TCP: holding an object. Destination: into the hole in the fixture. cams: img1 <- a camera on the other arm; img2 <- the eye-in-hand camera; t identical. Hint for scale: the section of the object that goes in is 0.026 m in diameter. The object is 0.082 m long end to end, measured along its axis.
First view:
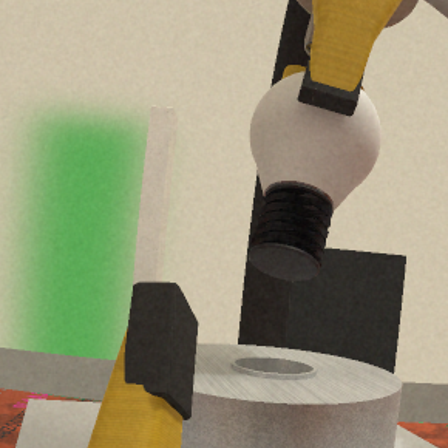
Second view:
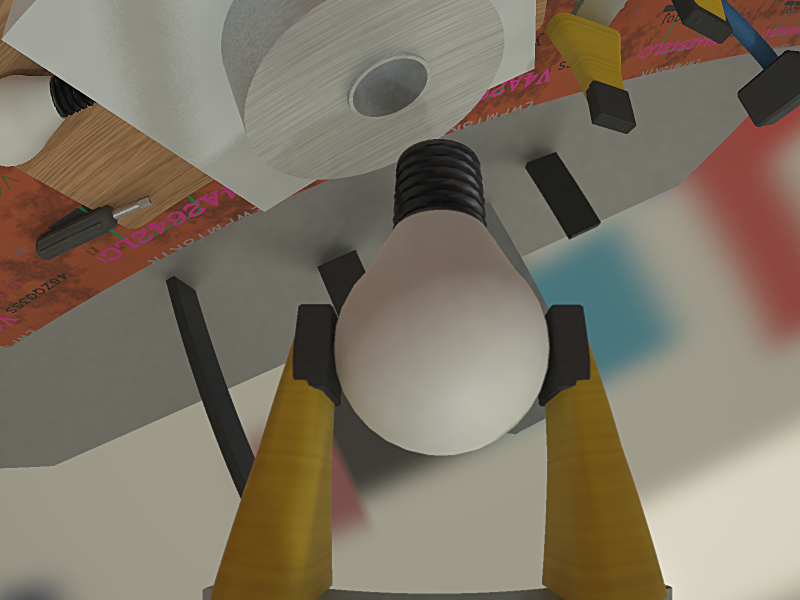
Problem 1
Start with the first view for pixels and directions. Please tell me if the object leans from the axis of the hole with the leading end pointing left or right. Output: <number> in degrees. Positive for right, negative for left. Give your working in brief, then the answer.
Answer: Leading end at [283, 265]
50 mm back along its center line: [312, 149]
If it were straight, that would be at [297, 120]
The difference has a component of 18.6 px right
At about 2.76 px/mm, that's 18.6 / 2.76 = 6.7 mm
Its tail end leans asin(6.7 / 50) = 8° that way, so its leading end points left
Answer: -8
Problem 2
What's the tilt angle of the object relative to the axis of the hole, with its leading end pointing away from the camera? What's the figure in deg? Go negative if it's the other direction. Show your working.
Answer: If it were straight, the object would be seen about 89° from end-on
It's seen about 115° from end-on
Its tail end leans 115 - 89 = 26° farther from the camera, so its leading end points closer to the camera
Answer: -26
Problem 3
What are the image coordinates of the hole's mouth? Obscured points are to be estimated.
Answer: [274, 365]
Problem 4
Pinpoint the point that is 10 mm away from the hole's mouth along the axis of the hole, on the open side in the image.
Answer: [276, 336]
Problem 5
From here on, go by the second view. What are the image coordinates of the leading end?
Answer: [438, 166]
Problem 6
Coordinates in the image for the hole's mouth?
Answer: [390, 89]
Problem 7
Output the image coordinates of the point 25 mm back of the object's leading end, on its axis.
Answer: [439, 235]
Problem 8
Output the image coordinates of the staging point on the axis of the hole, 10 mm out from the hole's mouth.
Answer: [403, 109]
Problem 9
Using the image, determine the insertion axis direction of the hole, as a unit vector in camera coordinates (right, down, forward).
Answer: [-0.42, -0.88, 0.23]
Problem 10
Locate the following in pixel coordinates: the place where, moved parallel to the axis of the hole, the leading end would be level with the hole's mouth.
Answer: [391, 89]
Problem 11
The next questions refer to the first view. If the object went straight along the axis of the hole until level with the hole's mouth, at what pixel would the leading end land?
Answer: [274, 365]
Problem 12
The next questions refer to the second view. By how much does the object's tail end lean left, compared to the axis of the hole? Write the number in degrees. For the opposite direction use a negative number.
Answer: 21
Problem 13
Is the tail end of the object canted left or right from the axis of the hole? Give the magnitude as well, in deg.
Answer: 21° left
